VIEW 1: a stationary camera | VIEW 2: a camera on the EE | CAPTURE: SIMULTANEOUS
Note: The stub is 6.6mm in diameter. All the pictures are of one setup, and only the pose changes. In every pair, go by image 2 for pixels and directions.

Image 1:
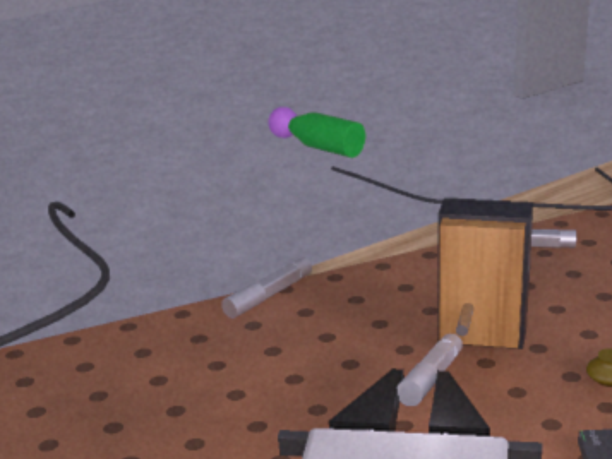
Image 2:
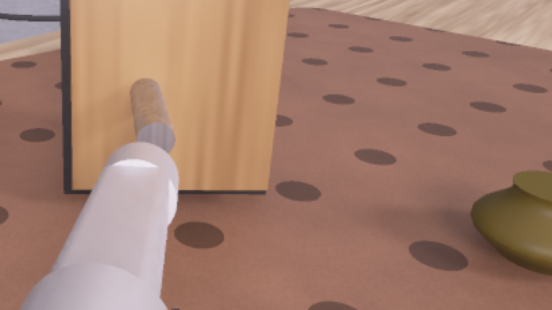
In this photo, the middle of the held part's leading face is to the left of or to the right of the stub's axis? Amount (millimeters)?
3.5 mm left
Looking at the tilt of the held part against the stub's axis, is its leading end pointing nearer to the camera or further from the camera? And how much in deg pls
11° further
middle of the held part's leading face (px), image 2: (140, 178)

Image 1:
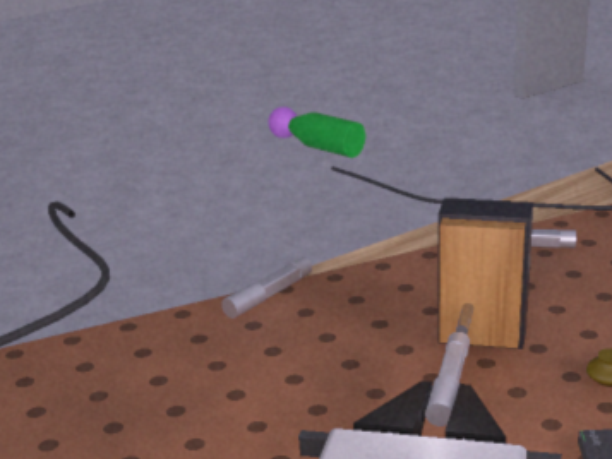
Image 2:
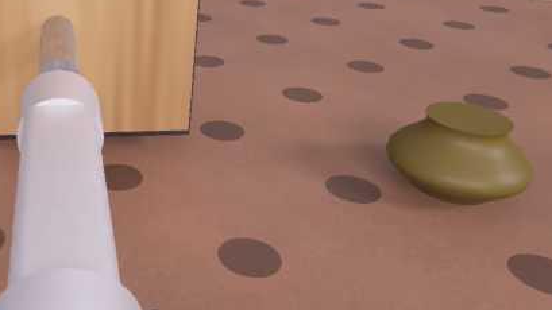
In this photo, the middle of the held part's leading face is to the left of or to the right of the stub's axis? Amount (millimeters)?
0.0 mm
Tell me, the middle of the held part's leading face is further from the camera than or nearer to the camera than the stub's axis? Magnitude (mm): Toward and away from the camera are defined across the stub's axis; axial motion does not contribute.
0.0 mm
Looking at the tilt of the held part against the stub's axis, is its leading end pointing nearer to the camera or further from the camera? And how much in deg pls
0°
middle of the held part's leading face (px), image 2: (59, 105)

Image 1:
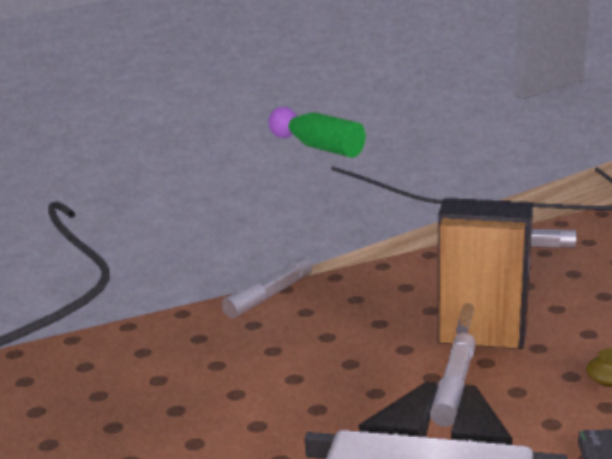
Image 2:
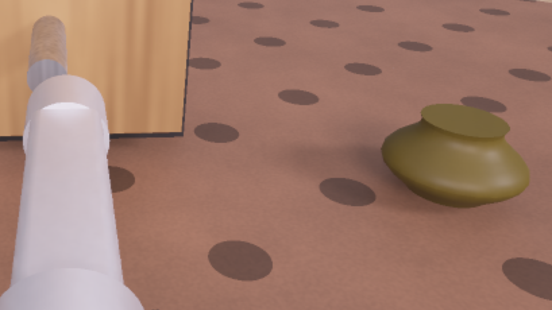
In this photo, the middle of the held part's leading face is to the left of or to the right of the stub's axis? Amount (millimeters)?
2.9 mm right
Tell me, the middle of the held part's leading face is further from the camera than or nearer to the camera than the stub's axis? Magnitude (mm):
1.0 mm further
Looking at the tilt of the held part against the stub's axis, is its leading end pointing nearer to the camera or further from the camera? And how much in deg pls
1° further
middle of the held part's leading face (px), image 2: (66, 110)
